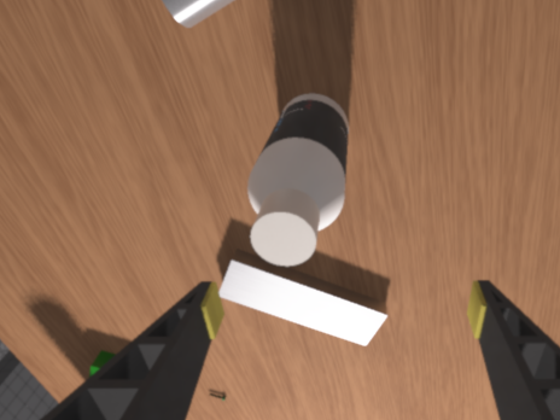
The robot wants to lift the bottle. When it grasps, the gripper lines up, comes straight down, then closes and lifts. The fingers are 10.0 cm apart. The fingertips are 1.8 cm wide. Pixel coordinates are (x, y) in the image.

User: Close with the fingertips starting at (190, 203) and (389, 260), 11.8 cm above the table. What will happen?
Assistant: It's held firmly, and lifts cleanly.
